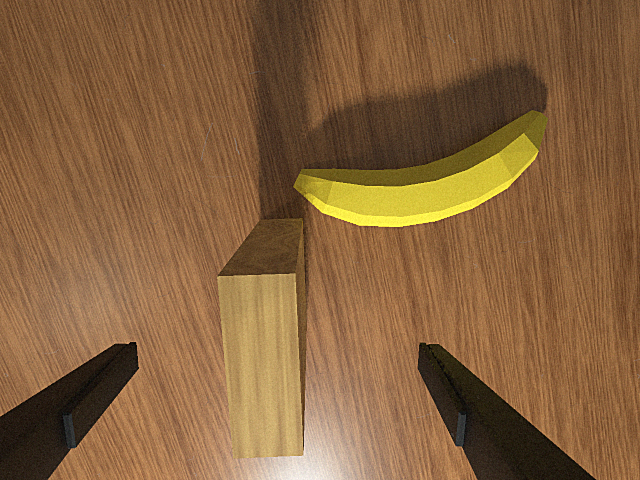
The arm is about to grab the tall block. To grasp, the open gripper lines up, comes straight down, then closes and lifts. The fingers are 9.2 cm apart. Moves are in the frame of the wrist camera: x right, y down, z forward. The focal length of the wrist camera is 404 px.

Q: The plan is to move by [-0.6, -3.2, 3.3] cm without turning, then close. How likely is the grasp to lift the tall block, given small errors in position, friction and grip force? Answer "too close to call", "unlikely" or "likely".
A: likely

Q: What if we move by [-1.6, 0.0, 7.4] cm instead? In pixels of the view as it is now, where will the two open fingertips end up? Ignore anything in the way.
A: [173, 313] and [352, 314]

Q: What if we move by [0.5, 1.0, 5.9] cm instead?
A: [205, 339] and [398, 339]

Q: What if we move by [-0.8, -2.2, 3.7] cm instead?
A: [159, 278] and [377, 279]

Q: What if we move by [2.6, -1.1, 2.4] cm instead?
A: [234, 310] and [470, 310]

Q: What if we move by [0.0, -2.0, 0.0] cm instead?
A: [139, 295] and [419, 296]

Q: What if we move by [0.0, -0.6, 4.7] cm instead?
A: [186, 310] and [392, 311]

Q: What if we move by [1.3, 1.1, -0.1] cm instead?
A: [178, 391] and [459, 391]
